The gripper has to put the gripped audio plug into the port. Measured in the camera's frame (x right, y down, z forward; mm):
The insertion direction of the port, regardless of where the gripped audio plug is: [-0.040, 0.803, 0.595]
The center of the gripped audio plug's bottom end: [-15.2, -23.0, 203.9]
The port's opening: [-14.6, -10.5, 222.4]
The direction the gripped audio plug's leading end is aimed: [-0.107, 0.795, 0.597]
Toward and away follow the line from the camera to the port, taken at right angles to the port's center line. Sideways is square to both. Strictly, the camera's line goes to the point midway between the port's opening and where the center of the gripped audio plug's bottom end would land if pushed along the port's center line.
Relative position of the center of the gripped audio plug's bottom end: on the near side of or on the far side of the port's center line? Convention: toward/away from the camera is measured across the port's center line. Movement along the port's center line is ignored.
near side
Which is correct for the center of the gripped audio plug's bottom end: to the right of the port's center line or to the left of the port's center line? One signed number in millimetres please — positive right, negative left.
-2
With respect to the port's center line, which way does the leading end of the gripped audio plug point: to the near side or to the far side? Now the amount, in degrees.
1° to the far side
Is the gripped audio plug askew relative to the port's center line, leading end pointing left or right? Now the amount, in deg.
4° left
